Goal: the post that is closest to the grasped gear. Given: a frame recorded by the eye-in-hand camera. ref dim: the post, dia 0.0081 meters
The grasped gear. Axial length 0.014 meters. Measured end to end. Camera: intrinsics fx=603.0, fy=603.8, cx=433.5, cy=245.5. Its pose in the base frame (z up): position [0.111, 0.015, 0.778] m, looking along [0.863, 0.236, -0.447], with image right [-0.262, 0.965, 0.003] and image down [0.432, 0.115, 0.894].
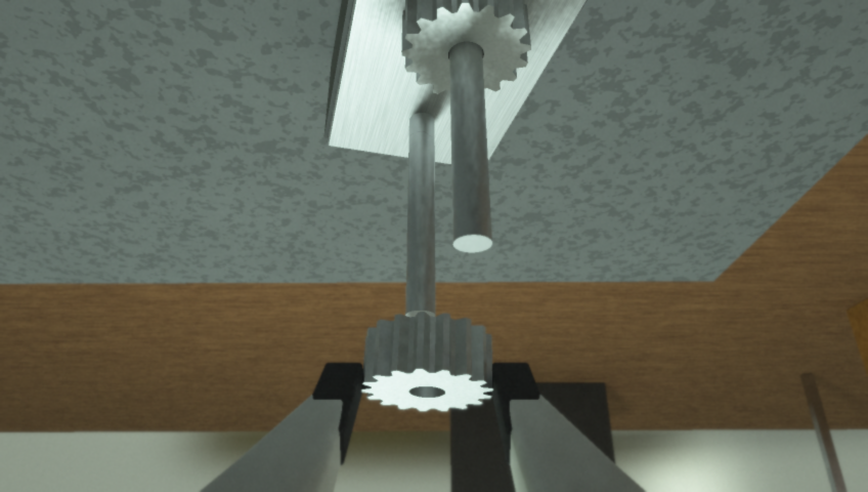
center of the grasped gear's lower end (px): (428, 338)
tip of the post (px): (420, 315)
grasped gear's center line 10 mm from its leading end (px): (427, 377)
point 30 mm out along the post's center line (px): (419, 430)
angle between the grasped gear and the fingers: 46°
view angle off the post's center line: 70°
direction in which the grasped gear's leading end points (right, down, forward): [0.02, -0.85, 0.52]
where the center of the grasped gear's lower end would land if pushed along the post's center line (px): (428, 305)
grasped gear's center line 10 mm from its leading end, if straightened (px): (428, 378)
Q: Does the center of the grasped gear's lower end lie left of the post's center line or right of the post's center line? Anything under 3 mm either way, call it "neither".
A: neither
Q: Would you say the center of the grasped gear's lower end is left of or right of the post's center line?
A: right
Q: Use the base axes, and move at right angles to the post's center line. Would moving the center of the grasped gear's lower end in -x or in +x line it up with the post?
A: +x
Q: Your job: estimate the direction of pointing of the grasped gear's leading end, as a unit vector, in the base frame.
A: [0.08, 0.05, -1.00]
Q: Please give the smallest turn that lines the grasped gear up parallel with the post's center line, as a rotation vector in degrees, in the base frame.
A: [-3, 4, 0]
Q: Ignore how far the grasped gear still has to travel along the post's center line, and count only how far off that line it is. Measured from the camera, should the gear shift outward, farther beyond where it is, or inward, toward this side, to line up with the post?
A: Outward
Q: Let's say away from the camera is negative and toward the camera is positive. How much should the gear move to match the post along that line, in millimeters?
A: -7.9 mm
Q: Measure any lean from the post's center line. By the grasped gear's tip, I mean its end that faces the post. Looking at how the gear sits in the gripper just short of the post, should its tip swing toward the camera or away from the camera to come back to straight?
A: Its tip should swing 5° toward the camera.
